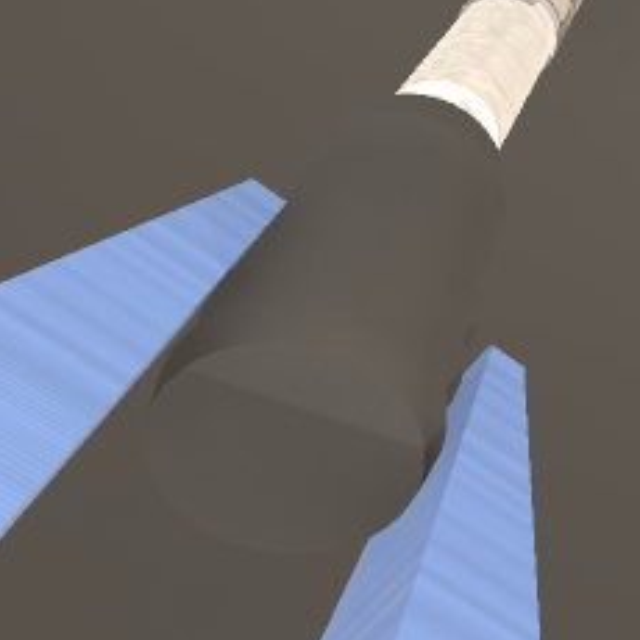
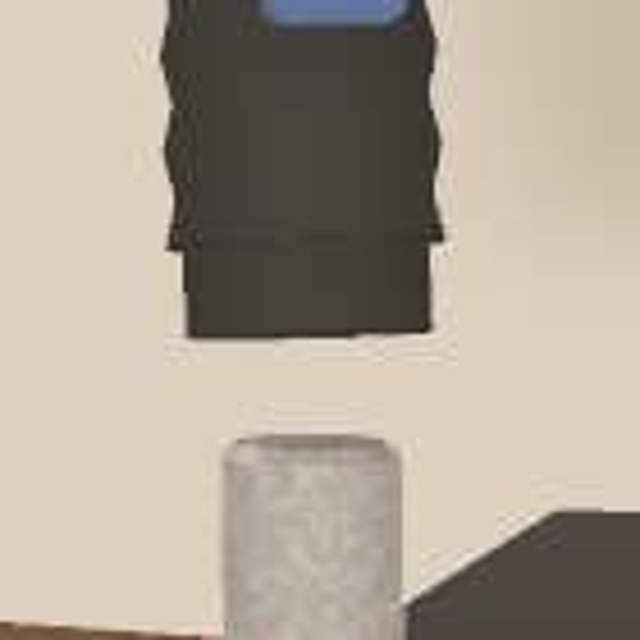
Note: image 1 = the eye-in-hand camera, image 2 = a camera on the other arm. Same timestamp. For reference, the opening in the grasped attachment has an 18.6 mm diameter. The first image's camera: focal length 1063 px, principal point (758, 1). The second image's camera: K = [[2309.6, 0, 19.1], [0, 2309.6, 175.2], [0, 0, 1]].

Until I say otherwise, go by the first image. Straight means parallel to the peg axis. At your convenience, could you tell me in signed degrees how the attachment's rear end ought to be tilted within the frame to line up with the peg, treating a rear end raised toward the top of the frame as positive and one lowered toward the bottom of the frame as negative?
+3°
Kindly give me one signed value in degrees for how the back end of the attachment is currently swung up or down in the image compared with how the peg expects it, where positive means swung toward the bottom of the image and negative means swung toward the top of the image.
+3°
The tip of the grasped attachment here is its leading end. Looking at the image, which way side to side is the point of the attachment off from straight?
Left
